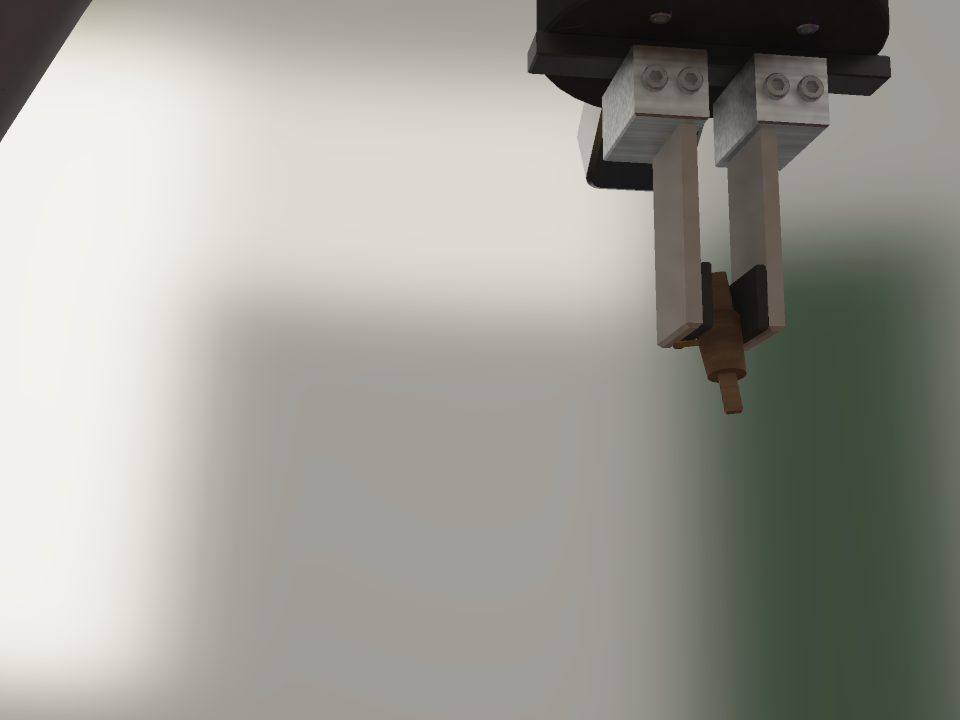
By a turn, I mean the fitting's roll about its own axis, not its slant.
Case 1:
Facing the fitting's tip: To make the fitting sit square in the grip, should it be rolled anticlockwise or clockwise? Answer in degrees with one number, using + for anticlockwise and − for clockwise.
-15
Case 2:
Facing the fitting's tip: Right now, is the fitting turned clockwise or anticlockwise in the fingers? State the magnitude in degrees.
15 deg anticlockwise
